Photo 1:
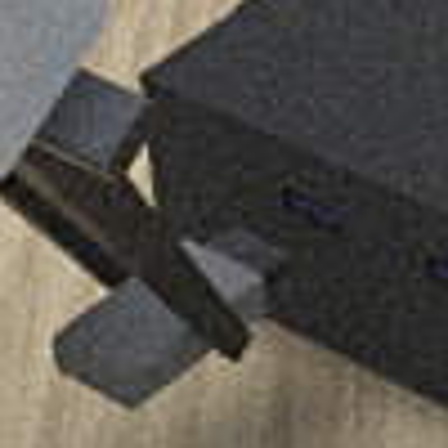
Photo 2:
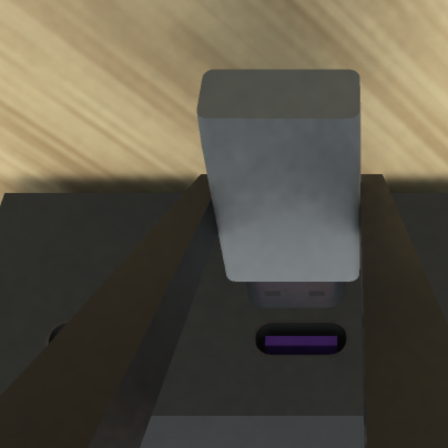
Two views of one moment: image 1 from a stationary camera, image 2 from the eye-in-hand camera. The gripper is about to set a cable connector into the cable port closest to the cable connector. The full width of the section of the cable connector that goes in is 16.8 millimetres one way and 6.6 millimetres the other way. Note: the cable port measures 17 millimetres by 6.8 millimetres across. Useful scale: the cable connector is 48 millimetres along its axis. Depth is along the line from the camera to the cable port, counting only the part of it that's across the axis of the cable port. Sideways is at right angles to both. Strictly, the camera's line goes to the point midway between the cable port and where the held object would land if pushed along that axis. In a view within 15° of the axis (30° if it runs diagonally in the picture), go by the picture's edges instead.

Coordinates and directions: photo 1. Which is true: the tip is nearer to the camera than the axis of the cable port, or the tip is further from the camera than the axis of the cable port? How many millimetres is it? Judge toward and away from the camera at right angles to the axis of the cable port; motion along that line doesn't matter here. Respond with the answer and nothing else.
0.0 mm
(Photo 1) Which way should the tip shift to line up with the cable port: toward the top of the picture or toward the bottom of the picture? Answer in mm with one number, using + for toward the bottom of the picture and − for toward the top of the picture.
0.0
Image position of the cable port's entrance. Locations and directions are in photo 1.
(310, 211)
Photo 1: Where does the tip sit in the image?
(258, 249)
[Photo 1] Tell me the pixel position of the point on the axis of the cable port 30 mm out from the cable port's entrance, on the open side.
(210, 284)
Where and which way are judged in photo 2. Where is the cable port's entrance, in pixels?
(300, 338)
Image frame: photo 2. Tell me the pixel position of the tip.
(296, 292)
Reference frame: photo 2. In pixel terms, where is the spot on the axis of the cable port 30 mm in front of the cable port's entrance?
(292, 243)
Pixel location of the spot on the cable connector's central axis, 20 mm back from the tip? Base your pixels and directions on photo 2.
(290, 221)
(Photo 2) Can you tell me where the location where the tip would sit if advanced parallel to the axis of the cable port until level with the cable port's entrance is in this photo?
(300, 338)
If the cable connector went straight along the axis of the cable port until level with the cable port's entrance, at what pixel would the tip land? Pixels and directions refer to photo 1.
(310, 211)
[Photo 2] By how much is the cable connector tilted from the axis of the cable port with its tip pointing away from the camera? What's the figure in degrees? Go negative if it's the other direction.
0.0
